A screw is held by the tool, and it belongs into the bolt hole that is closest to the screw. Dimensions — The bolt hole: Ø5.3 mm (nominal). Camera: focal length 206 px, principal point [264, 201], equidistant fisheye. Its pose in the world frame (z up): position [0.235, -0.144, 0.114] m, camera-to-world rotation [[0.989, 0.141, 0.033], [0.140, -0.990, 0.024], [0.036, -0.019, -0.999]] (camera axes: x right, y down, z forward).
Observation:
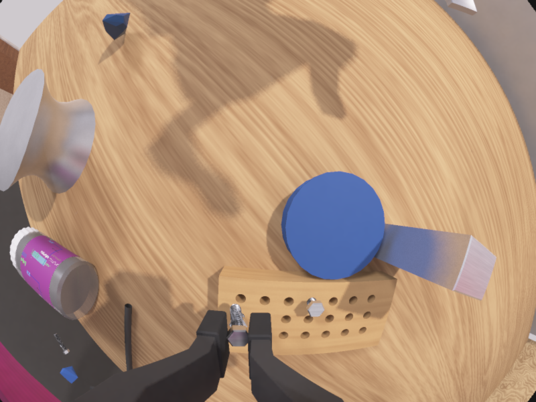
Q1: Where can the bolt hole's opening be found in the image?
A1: [240, 298]
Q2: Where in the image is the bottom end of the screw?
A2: [235, 308]
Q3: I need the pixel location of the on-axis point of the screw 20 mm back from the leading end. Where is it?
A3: [238, 333]
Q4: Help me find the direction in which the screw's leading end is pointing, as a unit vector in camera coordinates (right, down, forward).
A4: [-0.18, 0.02, 0.98]
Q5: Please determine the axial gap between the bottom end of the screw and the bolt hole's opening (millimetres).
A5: 11.7 mm
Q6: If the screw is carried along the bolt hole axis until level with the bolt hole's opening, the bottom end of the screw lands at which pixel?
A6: [237, 297]
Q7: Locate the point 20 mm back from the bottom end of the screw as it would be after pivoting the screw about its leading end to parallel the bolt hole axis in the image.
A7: [230, 332]
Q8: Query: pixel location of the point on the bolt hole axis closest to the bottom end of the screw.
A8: [238, 309]
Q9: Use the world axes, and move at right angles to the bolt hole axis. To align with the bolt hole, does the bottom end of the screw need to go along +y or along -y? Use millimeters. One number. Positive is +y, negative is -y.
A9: -0.4
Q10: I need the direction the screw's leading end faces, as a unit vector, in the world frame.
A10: [-0.14, -0.02, -0.99]
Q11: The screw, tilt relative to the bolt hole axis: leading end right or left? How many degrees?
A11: left, 8°
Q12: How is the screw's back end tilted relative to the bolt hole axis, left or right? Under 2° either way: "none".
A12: right
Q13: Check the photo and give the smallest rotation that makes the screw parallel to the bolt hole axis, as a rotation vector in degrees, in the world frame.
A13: [1, -8, 0]
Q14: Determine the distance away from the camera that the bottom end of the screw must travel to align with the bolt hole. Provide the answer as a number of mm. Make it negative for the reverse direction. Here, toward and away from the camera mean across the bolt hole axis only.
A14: +0.3
